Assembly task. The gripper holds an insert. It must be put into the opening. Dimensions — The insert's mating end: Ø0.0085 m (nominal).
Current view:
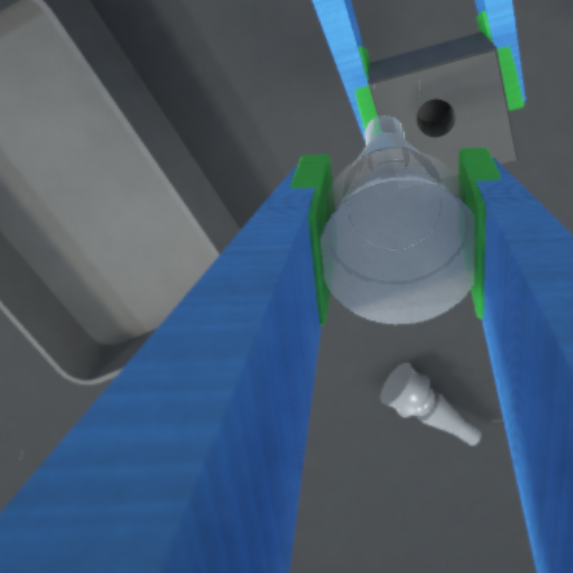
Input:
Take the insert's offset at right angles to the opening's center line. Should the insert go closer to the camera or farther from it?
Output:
Farther
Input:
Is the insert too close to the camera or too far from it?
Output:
Too close
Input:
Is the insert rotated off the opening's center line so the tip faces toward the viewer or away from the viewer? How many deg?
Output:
1 degree toward
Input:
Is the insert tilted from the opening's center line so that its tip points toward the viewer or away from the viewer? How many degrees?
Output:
1 degree toward
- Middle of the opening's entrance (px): [435, 118]
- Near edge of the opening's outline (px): [433, 99]
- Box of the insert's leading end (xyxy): [366, 115, 402, 150]
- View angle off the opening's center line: 16 degrees
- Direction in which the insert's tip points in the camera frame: [-0.06, -0.45, 0.89]
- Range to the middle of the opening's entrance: 14.9 cm
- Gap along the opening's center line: 11.7 mm
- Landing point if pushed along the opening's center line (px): [384, 118]
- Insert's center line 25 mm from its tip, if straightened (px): [384, 174]
